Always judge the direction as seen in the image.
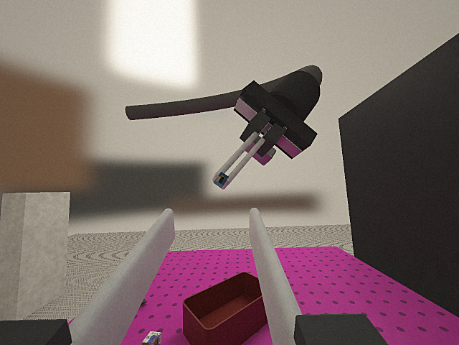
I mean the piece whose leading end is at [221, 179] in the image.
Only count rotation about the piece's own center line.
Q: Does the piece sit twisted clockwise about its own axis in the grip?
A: No
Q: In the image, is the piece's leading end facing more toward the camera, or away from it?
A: Toward
